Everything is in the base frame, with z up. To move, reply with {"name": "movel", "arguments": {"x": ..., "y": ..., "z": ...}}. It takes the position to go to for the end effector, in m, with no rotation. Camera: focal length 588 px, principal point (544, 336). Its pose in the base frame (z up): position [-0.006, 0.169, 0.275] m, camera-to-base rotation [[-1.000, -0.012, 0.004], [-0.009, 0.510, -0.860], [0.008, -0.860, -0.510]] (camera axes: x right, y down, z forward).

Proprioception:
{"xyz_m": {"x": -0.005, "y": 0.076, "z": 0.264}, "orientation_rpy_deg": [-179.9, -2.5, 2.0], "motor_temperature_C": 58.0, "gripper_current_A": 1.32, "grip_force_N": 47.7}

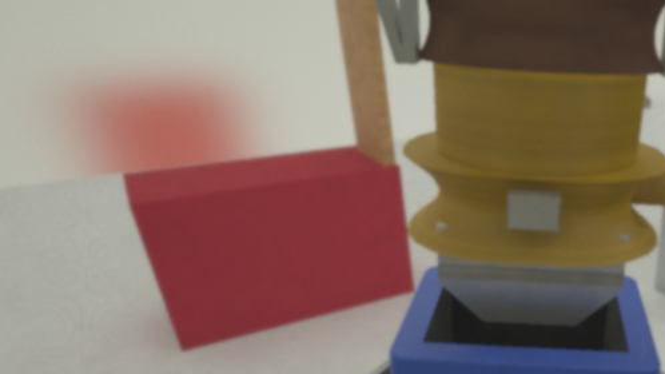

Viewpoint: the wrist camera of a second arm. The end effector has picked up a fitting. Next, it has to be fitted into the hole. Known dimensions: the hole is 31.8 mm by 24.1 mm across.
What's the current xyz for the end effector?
{"x": -0.005, "y": 0.076, "z": 0.264}
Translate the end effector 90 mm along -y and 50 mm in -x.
{"name": "movel", "arguments": {"x": -0.055, "y": -0.014, "z": 0.264}}
